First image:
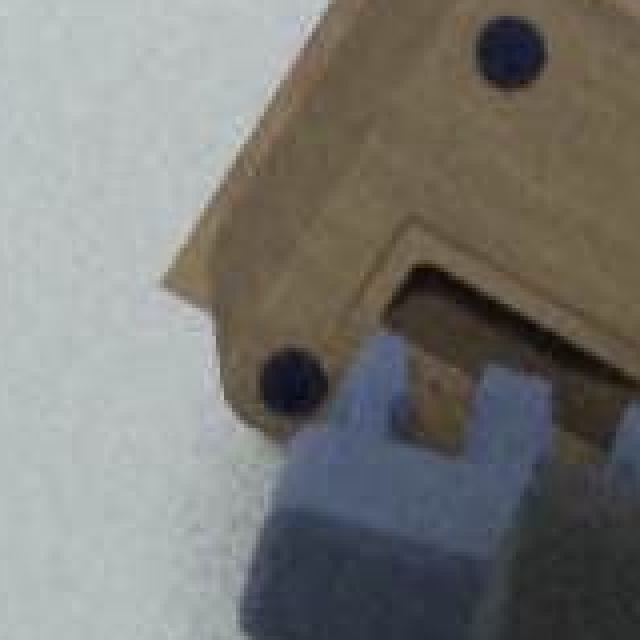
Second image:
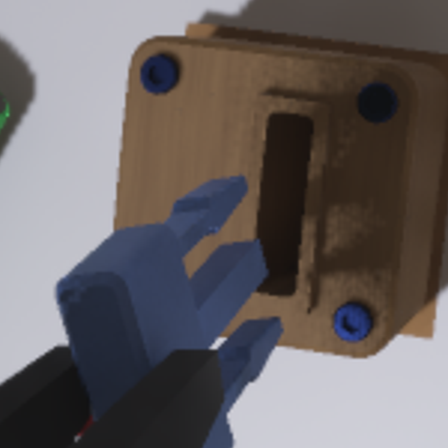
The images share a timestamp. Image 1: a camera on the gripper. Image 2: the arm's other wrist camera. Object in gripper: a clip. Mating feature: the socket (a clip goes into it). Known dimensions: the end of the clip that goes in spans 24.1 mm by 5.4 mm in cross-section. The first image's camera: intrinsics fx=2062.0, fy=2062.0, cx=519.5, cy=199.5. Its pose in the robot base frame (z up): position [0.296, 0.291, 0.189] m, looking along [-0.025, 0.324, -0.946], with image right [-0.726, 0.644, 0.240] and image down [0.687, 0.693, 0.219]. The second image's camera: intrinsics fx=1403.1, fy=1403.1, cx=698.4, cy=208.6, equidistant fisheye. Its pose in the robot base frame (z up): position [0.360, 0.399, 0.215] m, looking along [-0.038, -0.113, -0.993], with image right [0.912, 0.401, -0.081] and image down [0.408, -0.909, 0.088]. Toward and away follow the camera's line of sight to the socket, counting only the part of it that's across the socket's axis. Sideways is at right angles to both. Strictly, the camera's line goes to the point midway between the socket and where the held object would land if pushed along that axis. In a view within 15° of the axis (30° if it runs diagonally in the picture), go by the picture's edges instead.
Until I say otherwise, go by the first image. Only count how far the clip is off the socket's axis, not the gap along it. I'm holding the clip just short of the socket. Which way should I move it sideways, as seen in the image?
Right.
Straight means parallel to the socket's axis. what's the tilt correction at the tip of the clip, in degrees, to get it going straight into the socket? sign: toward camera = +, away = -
+10.3°
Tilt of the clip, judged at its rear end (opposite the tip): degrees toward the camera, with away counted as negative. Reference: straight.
10.3°
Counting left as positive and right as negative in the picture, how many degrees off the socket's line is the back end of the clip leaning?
7.0°
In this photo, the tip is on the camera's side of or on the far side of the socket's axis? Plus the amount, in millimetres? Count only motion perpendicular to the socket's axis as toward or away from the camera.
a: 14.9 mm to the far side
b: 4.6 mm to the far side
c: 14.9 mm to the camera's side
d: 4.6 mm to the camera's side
d
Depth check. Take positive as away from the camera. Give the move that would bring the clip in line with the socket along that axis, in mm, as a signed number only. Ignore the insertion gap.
+4.6
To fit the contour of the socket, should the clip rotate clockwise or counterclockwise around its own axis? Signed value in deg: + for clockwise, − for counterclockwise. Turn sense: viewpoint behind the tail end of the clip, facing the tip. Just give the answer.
16.3
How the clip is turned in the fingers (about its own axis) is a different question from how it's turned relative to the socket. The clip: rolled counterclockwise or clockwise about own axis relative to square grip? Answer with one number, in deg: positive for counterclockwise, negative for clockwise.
8.1
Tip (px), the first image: (507, 404)
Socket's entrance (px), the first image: (527, 362)
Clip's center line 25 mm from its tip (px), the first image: (504, 525)
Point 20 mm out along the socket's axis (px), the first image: (578, 468)
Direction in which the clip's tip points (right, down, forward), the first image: [0.00, -0.20, 0.98]
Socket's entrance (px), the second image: (281, 205)
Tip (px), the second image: (245, 257)
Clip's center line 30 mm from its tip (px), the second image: (165, 353)
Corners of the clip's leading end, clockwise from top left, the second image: (206, 180), (244, 174), (284, 333), (246, 337)
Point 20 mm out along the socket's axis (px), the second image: (239, 221)
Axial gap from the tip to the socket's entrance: 14.8 mm
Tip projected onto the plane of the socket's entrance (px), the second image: (275, 243)
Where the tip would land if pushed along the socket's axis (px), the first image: (474, 330)
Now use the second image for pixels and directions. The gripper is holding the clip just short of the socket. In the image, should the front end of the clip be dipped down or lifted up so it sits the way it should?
down
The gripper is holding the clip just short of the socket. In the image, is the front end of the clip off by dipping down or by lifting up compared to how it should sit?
up
